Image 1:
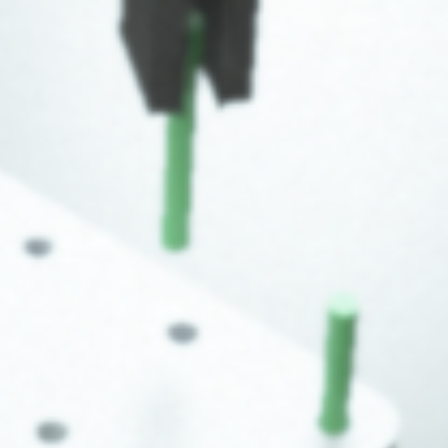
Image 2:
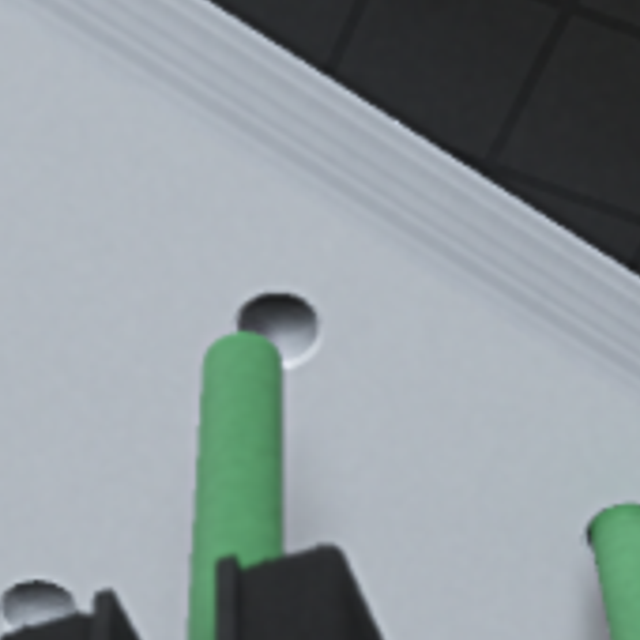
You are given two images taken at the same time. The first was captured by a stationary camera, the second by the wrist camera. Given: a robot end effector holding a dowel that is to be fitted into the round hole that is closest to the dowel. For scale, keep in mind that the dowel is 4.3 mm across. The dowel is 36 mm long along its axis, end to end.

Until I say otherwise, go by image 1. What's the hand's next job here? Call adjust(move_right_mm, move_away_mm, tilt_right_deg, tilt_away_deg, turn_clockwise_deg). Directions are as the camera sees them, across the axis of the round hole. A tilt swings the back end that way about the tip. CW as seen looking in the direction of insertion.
adjust(1.4, -5.2, -1, -3, 0)
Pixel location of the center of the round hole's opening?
(182,332)
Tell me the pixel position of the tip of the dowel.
(175,244)
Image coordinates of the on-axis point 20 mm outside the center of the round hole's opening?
(186,219)
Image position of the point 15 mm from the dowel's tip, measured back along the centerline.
(179,152)
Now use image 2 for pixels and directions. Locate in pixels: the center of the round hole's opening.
(277,330)
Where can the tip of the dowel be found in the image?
(242,367)
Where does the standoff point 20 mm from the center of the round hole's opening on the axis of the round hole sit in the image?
(275,548)
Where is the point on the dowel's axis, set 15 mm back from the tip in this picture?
(238,532)
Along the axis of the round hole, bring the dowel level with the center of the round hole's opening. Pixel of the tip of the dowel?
(246,256)
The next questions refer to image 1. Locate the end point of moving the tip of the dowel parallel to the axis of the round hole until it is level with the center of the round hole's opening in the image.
(173,307)
